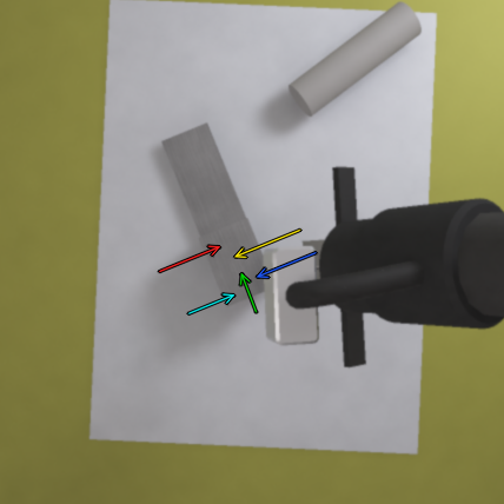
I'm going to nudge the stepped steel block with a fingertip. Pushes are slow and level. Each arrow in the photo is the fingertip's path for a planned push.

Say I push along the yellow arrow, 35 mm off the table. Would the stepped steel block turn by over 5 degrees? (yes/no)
yes
